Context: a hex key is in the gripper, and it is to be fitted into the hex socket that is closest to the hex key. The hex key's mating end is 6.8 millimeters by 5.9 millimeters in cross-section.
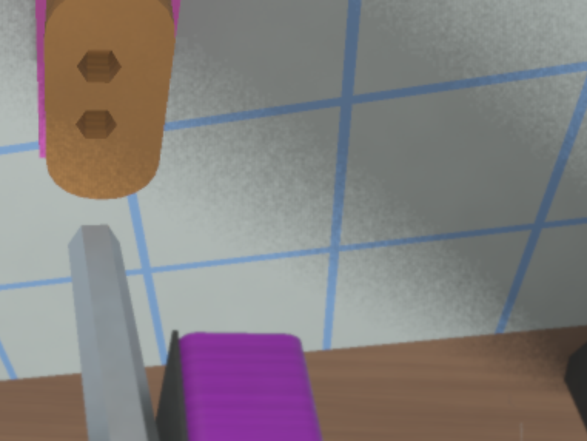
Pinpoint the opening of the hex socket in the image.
(99, 66)
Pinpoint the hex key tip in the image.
(93, 241)
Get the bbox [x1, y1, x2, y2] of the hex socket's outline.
[77, 49, 120, 82]
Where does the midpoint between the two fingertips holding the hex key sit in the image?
(67, 381)
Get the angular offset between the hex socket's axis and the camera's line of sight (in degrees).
36
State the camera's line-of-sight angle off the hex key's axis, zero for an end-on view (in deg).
35
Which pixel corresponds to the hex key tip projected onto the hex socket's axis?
(101, 242)
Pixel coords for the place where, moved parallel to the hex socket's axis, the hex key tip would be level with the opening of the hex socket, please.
(92, 66)
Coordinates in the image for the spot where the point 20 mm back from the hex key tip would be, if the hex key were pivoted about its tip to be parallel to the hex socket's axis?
(94, 372)
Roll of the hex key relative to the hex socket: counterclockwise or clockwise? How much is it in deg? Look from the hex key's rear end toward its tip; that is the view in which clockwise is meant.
0 deg
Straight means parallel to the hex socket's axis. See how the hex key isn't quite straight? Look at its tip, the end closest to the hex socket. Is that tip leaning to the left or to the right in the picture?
Left
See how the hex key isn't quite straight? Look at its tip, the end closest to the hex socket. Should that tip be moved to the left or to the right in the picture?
Right
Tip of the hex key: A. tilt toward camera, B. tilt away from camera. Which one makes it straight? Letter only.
A
